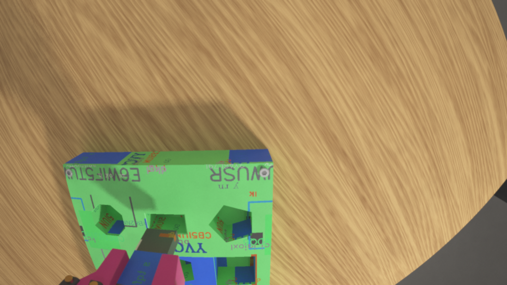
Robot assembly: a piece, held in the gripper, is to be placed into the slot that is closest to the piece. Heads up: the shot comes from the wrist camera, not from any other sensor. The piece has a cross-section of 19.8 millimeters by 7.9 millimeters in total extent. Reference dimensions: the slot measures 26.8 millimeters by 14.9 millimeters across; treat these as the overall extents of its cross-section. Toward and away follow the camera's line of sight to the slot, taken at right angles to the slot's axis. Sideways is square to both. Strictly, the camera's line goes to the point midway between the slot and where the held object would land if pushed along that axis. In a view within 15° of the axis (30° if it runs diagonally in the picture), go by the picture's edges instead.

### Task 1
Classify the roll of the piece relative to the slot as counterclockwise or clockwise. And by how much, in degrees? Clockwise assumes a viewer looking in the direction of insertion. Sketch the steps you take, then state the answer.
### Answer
Across its leading end, its midline runs from (148, 232) to (178, 235)
Matched to the slot, that would run from (148, 232) to (178, 235)
So it's rolled about 0°
Answer: 0°
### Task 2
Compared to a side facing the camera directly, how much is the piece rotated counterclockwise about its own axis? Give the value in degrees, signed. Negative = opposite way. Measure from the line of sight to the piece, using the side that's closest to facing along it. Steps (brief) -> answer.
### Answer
Across its leading end, its midline runs from (148, 232) to (178, 235)
Square to the camera, that would run from (148, 226) to (177, 241)
So it's rolled about 30° counterclockwise
Answer: 30
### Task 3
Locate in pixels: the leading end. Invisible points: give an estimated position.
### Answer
(162, 233)
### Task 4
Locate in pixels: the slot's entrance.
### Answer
(165, 224)
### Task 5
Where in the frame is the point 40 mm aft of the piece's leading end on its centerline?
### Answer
(141, 280)
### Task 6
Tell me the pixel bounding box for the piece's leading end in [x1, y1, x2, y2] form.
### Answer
[147, 227, 179, 240]
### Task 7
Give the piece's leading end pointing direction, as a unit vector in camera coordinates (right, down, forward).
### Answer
[0.02, -0.31, 0.95]
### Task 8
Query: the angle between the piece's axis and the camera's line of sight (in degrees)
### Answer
44°
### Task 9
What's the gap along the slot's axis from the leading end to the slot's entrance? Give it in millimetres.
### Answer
12.1 mm
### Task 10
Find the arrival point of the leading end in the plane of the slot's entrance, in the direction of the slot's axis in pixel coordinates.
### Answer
(167, 223)
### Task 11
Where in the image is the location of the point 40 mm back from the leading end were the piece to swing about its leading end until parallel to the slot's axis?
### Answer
(144, 278)
